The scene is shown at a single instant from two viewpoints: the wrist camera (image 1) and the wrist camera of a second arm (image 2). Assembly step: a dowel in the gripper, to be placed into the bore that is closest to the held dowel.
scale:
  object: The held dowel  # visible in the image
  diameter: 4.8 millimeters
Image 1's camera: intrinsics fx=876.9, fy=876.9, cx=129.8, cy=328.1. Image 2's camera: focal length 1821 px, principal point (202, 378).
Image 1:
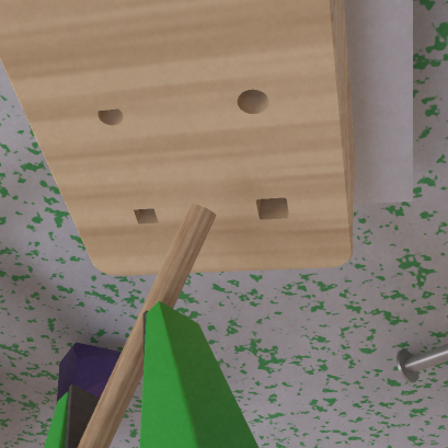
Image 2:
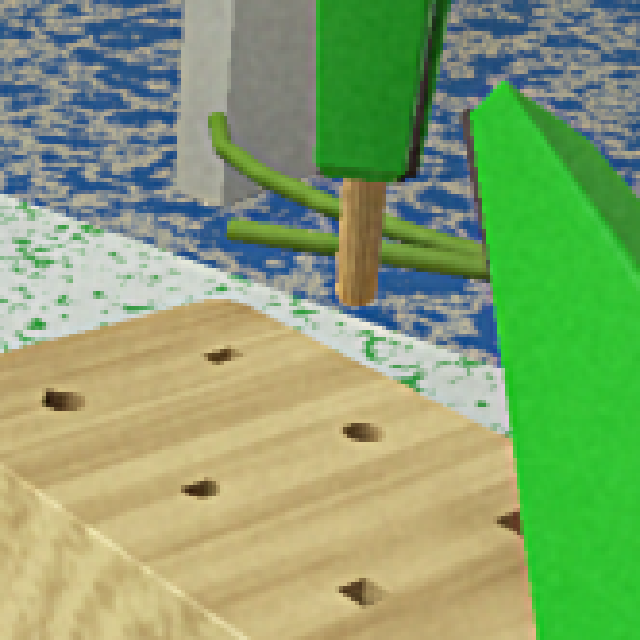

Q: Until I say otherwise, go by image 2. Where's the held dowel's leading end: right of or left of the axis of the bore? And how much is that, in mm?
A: 3 mm left
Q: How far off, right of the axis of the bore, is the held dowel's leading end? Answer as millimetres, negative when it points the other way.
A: -3
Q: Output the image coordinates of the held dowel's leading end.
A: (356, 290)
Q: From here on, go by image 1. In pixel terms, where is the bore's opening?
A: (253, 102)
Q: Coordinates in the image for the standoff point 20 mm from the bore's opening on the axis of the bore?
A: (243, 184)
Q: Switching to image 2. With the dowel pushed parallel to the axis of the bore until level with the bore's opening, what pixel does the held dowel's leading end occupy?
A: (340, 457)
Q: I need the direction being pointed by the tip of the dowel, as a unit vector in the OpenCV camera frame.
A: [0.03, 0.52, 0.85]
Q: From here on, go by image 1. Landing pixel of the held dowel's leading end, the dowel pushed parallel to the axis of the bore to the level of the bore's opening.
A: (216, 119)
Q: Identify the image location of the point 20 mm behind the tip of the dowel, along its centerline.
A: (153, 318)
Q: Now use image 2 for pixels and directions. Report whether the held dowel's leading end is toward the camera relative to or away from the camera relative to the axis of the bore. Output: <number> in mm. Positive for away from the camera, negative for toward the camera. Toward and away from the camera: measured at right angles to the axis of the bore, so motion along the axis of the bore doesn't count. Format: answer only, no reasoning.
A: -7
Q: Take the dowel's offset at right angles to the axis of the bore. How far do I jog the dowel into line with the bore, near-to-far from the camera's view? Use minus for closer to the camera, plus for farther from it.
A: +7 mm
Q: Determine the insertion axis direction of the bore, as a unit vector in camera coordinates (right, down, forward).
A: [-0.05, 0.91, 0.42]
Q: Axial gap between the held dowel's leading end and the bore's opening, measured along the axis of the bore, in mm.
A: 22 mm
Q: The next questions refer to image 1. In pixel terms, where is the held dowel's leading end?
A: (203, 209)
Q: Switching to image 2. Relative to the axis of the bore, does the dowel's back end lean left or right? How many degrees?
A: 0 degrees
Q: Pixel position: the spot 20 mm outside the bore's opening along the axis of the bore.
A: (379, 284)
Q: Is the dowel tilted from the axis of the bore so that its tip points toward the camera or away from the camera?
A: Away
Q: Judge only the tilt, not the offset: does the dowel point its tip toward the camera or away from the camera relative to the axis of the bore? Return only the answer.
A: Away
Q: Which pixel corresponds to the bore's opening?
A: (363, 432)
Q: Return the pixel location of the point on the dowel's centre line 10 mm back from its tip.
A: (360, 239)
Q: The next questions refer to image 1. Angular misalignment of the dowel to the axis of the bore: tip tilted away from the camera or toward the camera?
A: Toward
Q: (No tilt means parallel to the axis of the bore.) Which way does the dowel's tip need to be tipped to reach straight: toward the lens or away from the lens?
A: Away from the lens, by 30°.
